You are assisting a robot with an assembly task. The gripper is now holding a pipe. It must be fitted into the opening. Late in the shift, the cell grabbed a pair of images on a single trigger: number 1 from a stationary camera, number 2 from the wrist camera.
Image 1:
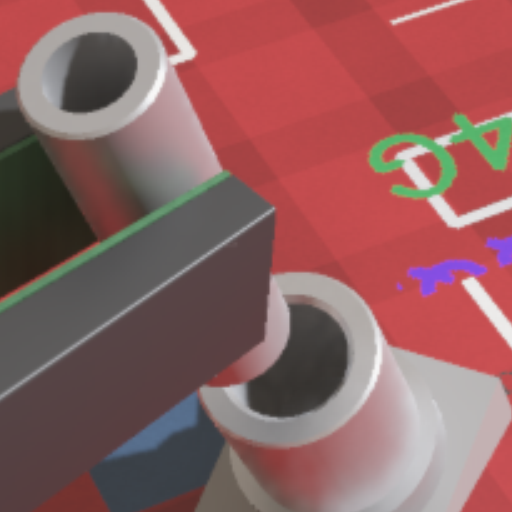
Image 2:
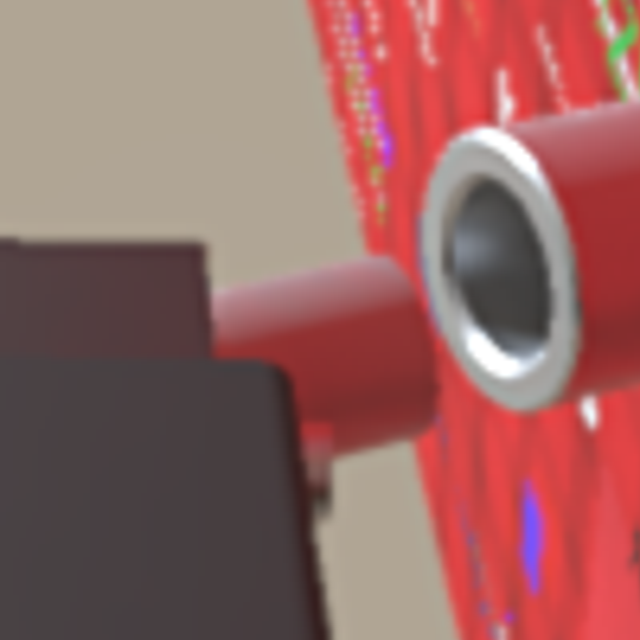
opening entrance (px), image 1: (286, 357)
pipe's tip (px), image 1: (227, 330)
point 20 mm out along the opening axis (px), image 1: (236, 275)
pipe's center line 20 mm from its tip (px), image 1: (173, 228)
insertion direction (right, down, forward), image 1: [0.16, 0.43, 0.89]
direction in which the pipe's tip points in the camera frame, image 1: [0.15, 0.49, 0.86]
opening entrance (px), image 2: (494, 274)
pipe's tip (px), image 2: (395, 346)
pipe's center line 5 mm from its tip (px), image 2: (330, 362)
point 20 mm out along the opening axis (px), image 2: (244, 330)
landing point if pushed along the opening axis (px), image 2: (516, 318)
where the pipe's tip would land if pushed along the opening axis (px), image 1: (252, 368)
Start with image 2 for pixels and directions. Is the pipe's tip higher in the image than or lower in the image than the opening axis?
lower
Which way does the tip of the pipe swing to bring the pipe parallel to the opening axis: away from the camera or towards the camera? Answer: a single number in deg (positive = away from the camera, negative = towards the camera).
4
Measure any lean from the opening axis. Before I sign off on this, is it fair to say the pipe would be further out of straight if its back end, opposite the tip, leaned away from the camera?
Yes
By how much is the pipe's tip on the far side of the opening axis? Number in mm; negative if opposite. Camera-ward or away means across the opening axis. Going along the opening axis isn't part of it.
-2
